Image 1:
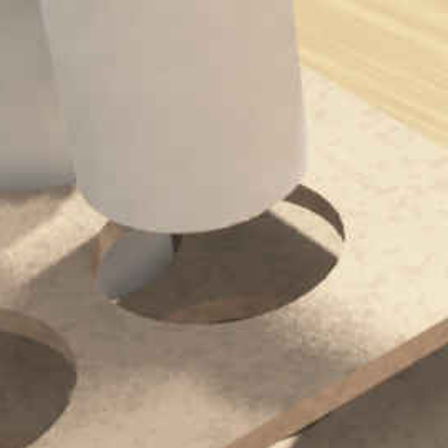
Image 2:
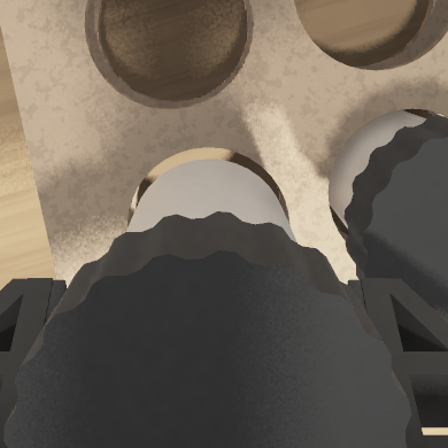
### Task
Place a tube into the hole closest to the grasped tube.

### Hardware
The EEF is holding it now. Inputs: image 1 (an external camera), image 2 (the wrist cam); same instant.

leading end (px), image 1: (195, 172)
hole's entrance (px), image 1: (217, 245)
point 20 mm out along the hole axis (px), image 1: (189, 66)
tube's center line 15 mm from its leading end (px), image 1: (172, 32)
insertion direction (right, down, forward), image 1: [0.06, 0.76, 0.64]
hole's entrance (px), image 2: (208, 228)
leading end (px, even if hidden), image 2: (209, 234)
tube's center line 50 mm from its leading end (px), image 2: (208, 368)
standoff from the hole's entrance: 8.9 mm
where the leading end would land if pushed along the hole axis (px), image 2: (209, 221)
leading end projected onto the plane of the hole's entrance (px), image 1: (207, 248)

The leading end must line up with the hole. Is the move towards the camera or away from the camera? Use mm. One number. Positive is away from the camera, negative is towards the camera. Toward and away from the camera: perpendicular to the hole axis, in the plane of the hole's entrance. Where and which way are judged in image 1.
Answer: 0.3

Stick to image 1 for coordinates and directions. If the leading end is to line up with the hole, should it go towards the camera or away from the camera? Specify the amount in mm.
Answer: away, 0.3 mm

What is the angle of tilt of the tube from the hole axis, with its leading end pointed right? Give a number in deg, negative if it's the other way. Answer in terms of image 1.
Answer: 0
